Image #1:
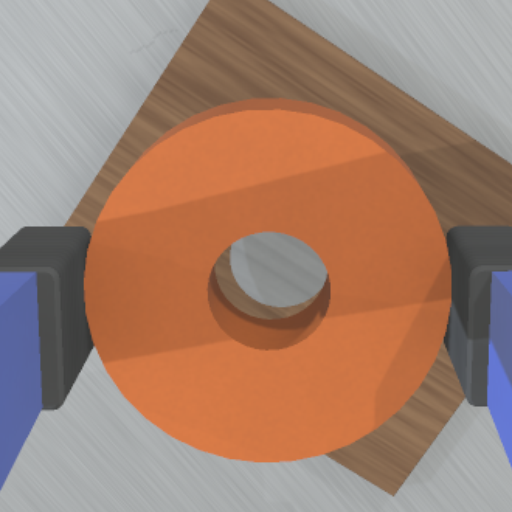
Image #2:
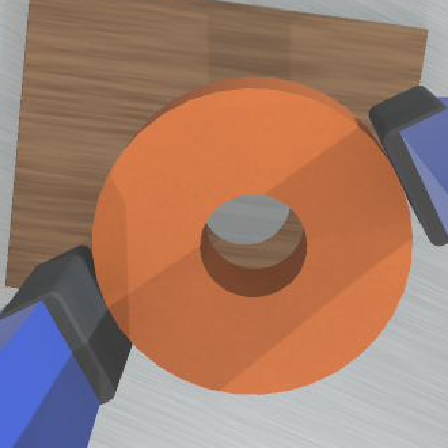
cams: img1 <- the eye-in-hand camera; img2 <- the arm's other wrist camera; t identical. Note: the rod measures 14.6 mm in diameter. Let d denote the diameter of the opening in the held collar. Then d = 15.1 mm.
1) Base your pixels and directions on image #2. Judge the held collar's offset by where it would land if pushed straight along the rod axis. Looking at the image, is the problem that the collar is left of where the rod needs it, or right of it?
It's right of it.

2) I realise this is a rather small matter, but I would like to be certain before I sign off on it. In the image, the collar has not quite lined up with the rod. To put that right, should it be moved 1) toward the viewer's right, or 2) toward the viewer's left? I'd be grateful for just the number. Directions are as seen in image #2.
2
